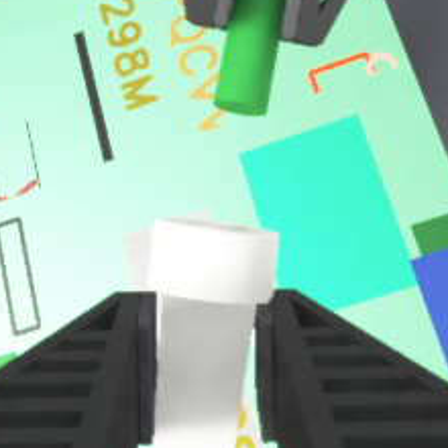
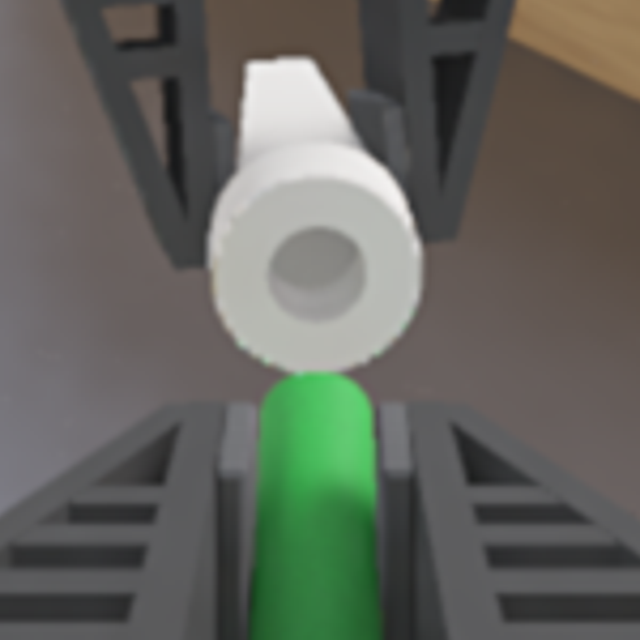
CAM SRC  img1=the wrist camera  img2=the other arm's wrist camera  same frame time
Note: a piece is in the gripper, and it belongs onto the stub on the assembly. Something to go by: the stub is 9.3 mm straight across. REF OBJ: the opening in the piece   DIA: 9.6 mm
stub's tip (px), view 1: (239, 108)
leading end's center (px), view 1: (217, 225)
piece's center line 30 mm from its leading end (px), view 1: (195, 425)
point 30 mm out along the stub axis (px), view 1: (206, 291)
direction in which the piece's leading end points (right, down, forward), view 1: [0.12, -0.98, 0.17]
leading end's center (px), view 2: (317, 274)
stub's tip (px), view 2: (315, 419)
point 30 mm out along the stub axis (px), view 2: (315, 239)
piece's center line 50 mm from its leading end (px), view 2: (288, 125)
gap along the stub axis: 20.0 mm
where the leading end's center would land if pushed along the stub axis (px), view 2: (317, 399)
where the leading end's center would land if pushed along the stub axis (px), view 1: (239, 105)
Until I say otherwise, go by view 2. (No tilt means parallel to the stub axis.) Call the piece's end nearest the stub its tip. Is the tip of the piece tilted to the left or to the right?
The tip is tilted to the right.
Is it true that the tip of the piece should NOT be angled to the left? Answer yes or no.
no
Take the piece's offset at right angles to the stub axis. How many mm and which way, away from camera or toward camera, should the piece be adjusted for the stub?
1.9 mm away from the camera.
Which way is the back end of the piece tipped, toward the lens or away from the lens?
Away from the lens
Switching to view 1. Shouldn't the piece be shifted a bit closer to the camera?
No
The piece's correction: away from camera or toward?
Away from the camera.
